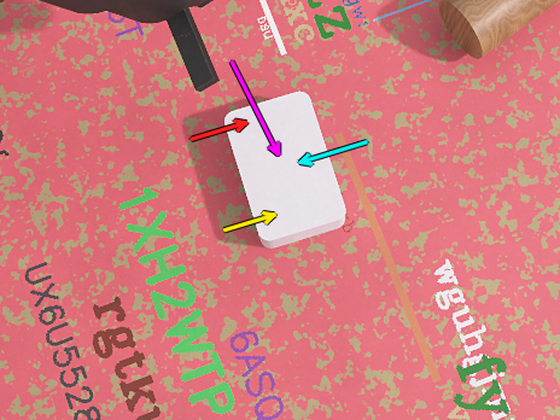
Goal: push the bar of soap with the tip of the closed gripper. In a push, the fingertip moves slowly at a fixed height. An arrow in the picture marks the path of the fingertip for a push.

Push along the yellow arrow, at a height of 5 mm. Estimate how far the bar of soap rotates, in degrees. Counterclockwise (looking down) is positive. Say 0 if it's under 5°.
18
